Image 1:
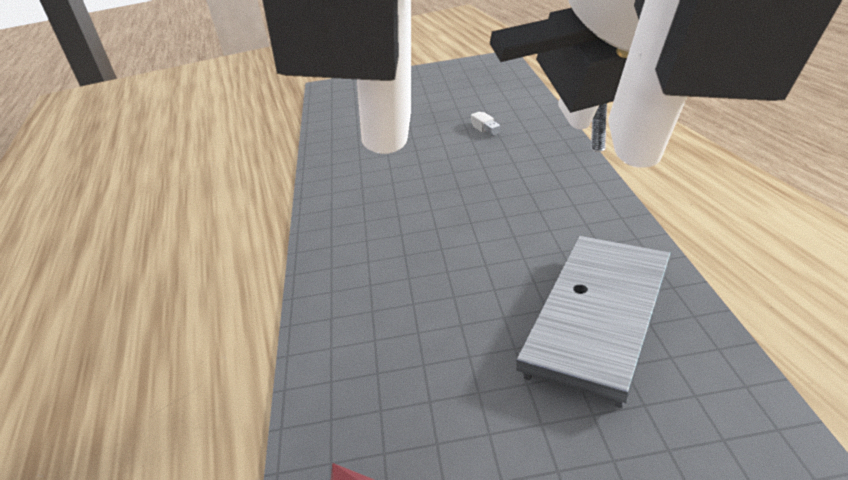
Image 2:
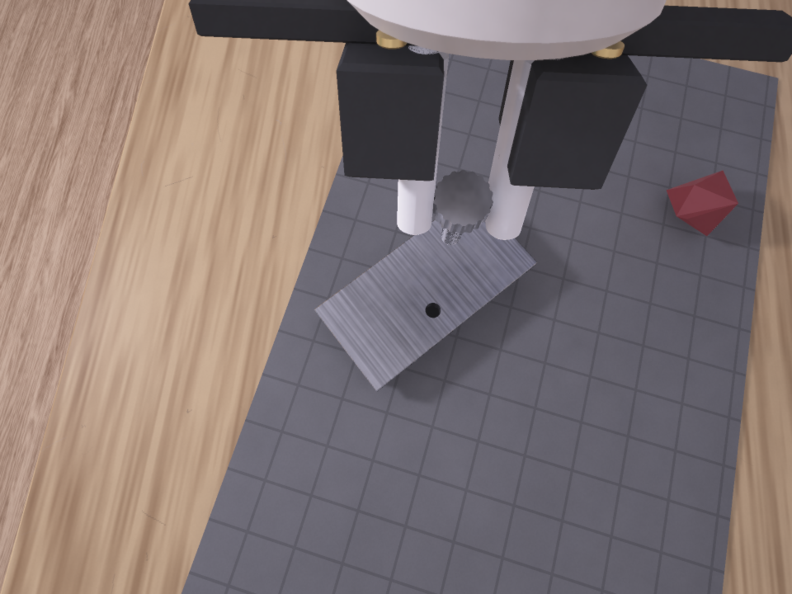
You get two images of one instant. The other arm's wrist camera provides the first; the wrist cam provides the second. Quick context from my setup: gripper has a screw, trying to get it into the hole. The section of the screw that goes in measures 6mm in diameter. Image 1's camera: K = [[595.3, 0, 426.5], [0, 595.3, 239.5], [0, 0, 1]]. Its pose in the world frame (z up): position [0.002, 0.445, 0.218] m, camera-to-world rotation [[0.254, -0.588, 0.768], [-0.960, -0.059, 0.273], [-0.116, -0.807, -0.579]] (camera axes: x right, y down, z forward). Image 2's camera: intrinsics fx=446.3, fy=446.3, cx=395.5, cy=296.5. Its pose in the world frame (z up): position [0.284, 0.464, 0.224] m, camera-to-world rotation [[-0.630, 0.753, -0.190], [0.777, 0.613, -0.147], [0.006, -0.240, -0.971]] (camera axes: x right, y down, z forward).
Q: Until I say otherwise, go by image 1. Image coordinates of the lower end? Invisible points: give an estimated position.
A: (598,148)

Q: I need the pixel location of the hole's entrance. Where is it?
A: (580,289)

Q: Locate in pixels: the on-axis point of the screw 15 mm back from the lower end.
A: (599,114)

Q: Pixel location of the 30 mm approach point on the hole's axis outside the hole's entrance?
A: (582,240)

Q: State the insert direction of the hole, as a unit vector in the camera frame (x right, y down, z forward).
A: [0.12, 0.81, 0.58]

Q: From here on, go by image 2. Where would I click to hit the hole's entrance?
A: (433,310)

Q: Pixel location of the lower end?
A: (450,236)

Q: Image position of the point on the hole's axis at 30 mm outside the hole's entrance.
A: (439,294)

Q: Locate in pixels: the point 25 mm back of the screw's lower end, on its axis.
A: (461,203)

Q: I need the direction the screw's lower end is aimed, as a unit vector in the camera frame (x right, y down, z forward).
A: [0.01, 0.19, 0.98]

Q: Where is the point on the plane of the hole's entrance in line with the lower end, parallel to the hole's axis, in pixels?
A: (429,298)

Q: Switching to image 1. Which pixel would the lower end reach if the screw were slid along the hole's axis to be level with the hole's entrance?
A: (589,294)

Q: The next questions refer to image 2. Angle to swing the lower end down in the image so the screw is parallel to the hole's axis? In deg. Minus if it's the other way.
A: +3

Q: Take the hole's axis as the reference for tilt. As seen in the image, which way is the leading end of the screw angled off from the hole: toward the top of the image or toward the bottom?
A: top

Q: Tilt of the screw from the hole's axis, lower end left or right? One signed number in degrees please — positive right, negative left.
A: +1

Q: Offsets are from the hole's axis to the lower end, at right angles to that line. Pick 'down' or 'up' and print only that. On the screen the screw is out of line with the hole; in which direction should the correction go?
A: down

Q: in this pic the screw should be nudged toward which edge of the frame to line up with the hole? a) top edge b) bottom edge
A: b

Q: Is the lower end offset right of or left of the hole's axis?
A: Left

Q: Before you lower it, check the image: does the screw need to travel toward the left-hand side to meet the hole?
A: No
